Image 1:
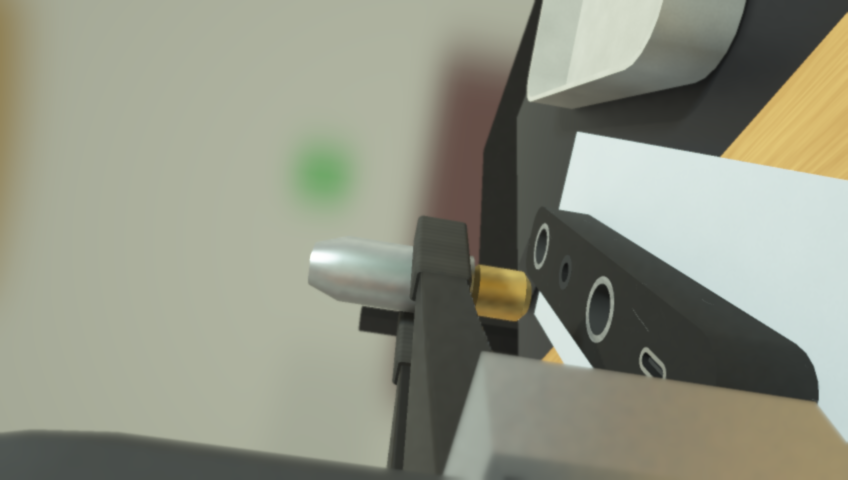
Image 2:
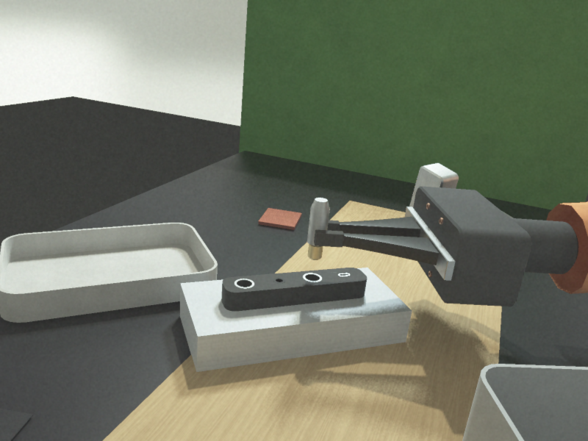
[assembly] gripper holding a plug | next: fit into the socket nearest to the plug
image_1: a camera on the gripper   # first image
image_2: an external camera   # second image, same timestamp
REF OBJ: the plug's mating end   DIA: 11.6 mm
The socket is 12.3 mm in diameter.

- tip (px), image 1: [526, 297]
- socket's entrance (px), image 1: [599, 309]
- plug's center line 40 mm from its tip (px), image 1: [355, 270]
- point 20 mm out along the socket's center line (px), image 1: [516, 296]
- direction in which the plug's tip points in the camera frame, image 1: [0.98, 0.16, 0.07]
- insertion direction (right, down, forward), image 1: [0.99, 0.16, 0.07]
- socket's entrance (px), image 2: [312, 277]
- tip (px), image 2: [314, 258]
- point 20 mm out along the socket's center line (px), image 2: [315, 255]
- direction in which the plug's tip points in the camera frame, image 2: [-0.09, 0.93, 0.35]
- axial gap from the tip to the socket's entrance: 18 mm
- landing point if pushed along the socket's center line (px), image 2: [312, 277]
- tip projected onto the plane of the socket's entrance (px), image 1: [599, 308]
